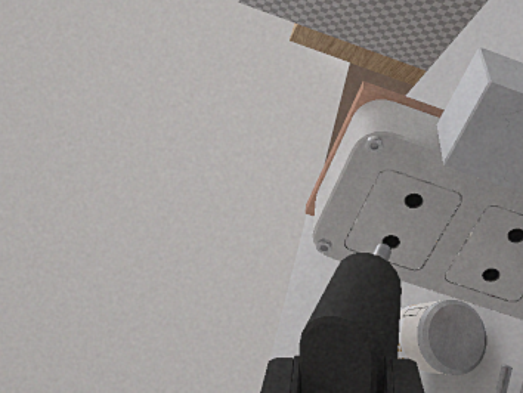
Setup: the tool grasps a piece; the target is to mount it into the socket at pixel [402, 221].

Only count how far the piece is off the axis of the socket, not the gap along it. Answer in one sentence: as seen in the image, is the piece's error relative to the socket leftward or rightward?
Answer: Its error is leftward.

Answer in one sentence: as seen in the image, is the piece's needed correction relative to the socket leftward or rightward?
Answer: Its needed correction is rightward.

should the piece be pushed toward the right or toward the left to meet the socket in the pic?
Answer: toward the right

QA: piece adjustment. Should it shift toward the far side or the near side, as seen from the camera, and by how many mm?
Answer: Far side, 19 mm

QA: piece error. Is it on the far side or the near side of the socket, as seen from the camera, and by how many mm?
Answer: Near side, 19 mm

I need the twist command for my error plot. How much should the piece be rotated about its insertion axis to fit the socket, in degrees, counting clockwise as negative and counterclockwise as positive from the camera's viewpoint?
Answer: -21°

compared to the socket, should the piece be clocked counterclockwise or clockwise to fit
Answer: clockwise

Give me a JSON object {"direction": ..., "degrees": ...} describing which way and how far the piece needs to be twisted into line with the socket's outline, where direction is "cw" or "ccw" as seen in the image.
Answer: {"direction": "cw", "degrees": 21}

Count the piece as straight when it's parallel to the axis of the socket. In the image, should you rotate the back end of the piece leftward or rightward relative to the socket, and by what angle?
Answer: Rightward, 13°

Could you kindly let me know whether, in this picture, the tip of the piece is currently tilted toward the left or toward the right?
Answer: The tip is tilted toward the right.

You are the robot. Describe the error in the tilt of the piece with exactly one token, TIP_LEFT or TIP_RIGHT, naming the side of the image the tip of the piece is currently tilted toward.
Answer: TIP_RIGHT

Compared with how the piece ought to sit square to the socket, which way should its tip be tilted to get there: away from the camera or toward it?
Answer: Toward it

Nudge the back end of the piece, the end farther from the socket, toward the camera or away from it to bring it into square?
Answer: Away from it
